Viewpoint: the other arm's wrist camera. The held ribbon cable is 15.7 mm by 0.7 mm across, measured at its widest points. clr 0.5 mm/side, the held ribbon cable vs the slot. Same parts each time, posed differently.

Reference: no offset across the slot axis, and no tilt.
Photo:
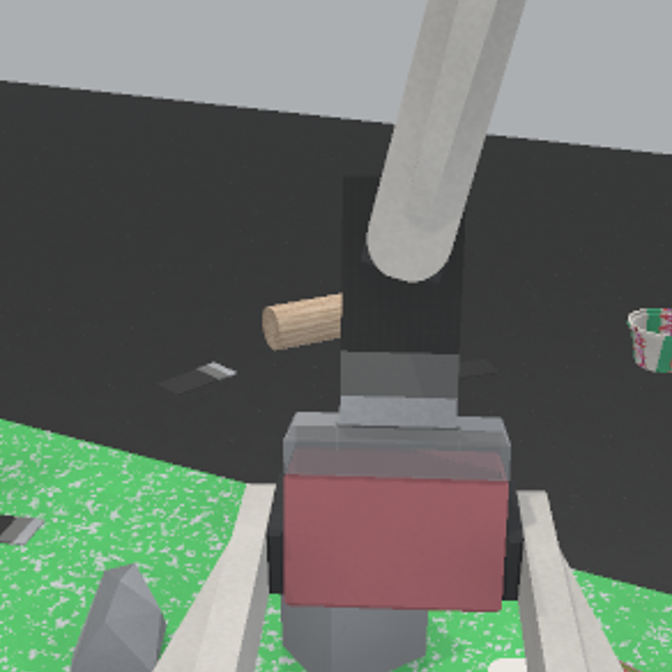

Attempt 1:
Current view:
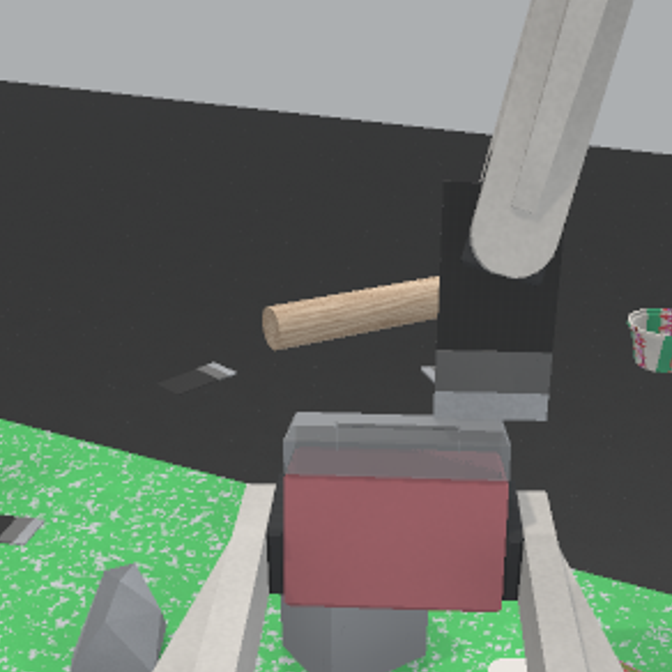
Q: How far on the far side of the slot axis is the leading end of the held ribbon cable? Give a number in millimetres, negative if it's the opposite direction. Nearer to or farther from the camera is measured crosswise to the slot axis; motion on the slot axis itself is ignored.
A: 6
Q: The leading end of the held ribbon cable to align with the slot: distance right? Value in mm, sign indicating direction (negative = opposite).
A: -13
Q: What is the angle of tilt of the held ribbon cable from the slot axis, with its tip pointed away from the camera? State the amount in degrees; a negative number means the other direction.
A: 10
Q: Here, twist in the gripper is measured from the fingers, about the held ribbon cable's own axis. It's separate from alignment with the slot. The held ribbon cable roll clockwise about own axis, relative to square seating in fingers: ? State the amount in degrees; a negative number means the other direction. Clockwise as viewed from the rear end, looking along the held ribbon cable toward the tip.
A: 0
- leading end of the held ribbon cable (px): (489, 418)
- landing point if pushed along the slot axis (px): (489, 419)

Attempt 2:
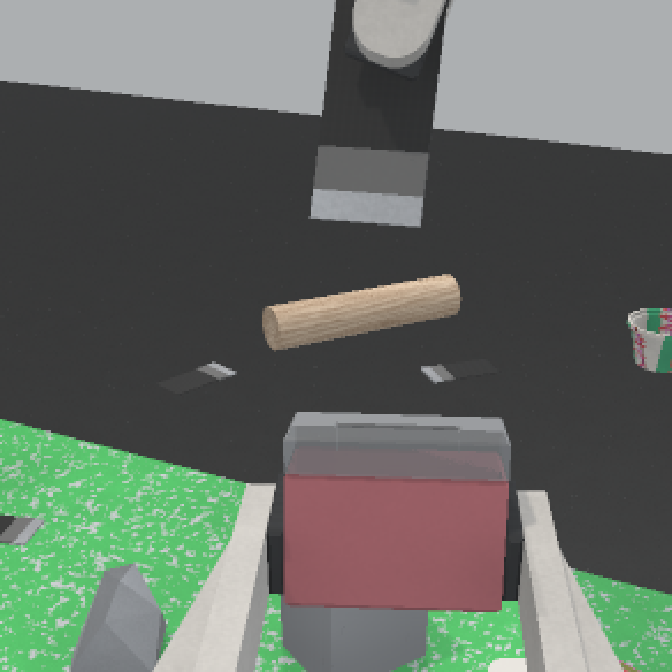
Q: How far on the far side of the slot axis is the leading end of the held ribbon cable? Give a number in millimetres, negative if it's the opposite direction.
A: 12
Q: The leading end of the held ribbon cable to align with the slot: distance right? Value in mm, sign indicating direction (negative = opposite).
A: 5
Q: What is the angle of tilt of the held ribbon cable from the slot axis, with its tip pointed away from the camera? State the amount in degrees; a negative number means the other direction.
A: -14
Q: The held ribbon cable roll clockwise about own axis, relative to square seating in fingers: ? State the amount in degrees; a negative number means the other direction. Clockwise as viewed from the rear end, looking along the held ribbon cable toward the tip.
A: 12
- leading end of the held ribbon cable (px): (364, 222)
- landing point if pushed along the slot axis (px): (361, 406)

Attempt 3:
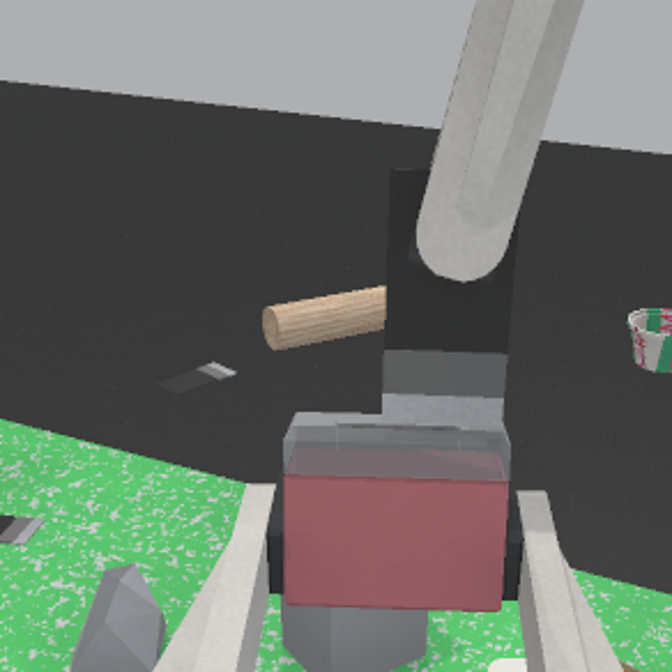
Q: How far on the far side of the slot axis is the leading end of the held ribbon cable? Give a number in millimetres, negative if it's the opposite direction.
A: -4
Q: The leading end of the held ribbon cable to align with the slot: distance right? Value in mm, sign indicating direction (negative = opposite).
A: -6
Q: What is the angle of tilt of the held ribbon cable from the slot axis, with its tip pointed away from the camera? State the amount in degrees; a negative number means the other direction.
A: 9
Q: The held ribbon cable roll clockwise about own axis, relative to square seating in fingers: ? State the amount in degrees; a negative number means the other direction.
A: 0
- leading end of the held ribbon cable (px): (441, 423)
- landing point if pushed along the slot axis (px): (440, 435)
